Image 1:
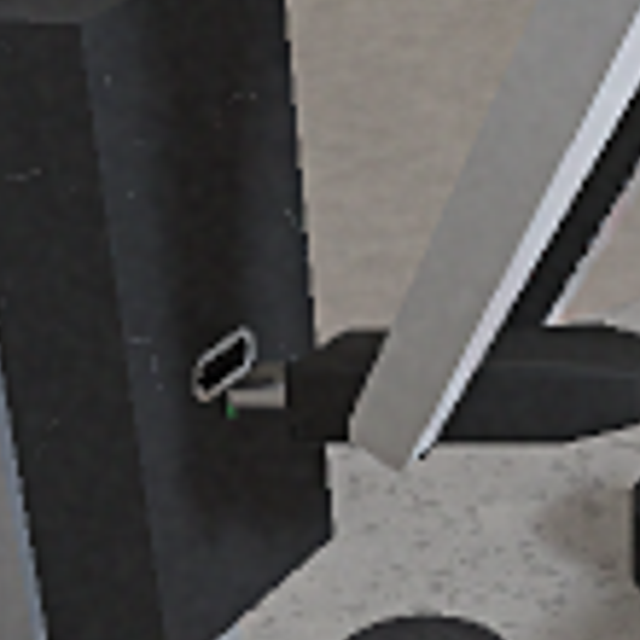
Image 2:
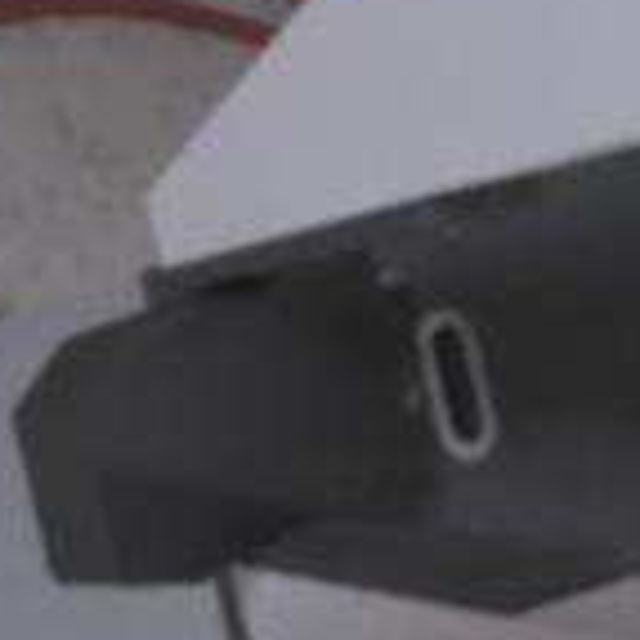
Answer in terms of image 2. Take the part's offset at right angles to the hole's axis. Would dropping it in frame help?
Yes
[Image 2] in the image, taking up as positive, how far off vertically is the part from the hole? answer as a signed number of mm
+4.3 mm
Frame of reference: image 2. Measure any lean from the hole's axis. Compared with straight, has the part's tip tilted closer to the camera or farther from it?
Farther from the camera.
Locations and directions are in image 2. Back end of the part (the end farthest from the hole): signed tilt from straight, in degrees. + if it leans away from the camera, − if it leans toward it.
-5°
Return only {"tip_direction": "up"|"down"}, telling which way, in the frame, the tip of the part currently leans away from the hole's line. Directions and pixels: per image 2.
{"tip_direction": "up"}
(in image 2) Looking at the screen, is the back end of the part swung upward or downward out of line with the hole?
downward
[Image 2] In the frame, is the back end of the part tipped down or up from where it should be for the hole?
down
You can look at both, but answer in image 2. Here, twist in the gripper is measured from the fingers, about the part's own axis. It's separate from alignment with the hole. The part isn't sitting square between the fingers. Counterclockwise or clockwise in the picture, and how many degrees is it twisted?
Clockwise, 4°
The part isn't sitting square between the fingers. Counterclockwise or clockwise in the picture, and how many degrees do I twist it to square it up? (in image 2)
Counterclockwise, 4°
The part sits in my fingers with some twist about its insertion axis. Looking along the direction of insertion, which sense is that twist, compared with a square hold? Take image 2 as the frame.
Clockwise
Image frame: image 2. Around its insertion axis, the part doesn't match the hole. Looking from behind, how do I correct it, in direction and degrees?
Counter-clockwise by 8°
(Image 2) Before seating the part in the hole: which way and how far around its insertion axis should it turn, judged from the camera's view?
counterclockwise 8°
